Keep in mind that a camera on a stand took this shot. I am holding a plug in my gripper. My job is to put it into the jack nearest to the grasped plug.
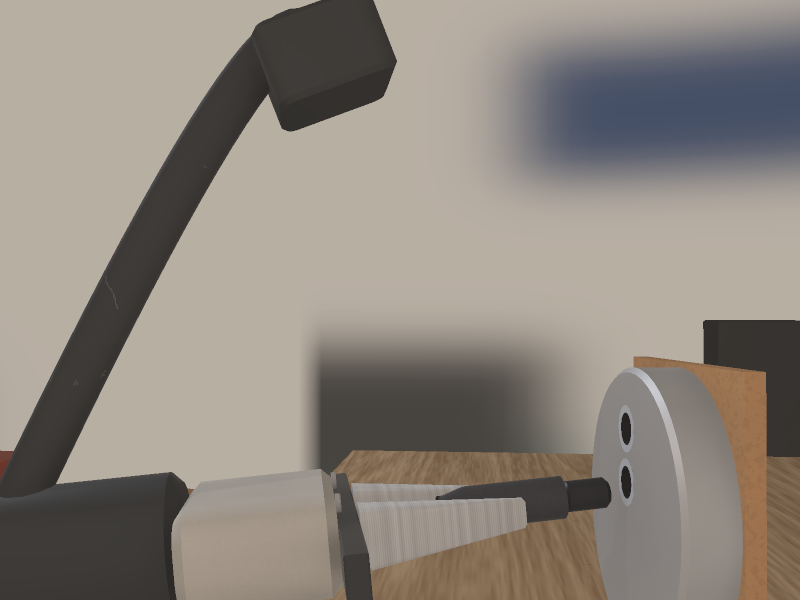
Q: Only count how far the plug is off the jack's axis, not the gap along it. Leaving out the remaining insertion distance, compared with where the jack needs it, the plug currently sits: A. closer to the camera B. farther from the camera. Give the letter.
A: B

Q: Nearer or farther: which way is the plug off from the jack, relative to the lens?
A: Farther

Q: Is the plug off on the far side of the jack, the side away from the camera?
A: Yes

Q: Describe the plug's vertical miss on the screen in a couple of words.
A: Too far down

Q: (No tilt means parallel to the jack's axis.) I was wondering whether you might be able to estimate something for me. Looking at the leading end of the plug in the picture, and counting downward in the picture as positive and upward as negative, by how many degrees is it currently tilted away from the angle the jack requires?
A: -5°

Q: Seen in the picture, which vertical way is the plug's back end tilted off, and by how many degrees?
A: Down, 5°
